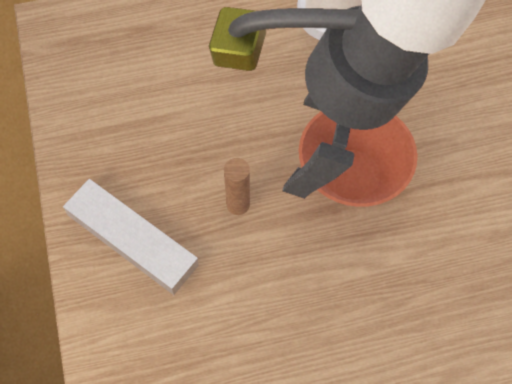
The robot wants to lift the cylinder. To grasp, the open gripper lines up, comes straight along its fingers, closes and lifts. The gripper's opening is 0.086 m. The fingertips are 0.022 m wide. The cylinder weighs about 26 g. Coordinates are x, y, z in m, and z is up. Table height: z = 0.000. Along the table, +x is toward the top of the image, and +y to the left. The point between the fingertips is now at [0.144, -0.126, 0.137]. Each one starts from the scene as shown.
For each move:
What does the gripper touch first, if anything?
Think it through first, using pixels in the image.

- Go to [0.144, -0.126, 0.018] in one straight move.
Path of the gripper's tip: [304, 147] to [298, 200]
Height above the table: 0.137 m to 0.018 m
After 0.084 m, a finger hits the bowl at [302, 148].
Answer: The bowl

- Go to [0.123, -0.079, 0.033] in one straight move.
Path of the gripper's tip: [304, 147] to [253, 213]
Height above the table: 0.137 m to 0.033 m
Nothing is in the way.
Answer: Nothing

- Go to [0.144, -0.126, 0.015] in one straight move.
Path of the gripper's tip: [304, 147] to [297, 202]
Height above the table: 0.137 m to 0.015 m
After 0.083 m, a finger hits the bowl at [302, 147].
Answer: The bowl

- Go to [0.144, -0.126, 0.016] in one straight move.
Path of the gripper's tip: [304, 147] to [297, 201]
Height above the table: 0.137 m to 0.016 m
After 0.084 m, a finger hits the bowl at [302, 148].
Answer: The bowl
